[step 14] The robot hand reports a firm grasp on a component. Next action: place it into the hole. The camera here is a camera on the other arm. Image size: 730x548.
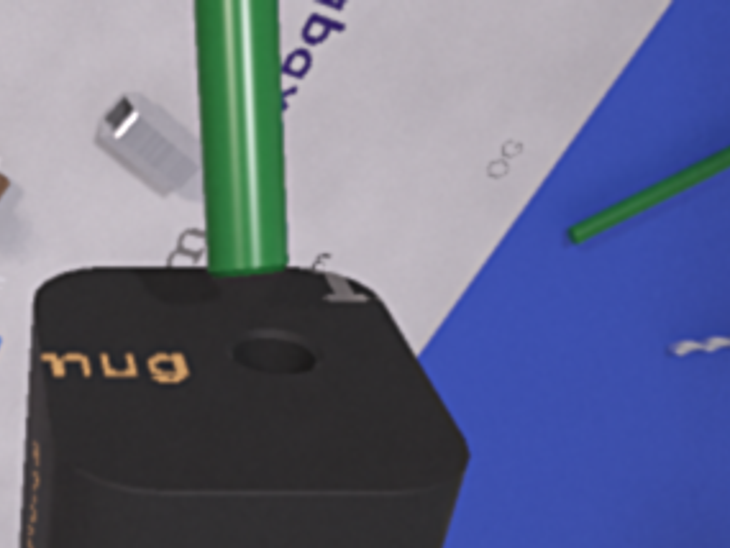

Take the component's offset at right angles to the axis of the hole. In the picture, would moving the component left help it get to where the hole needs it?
No
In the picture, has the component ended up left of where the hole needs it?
Yes
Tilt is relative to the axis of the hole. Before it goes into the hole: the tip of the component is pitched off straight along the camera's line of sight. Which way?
Toward the lens
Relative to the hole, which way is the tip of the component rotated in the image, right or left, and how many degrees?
Right, 12.2 degrees
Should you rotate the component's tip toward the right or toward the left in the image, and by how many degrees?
Toward the left, 12.2°
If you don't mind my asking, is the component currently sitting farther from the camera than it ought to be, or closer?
closer
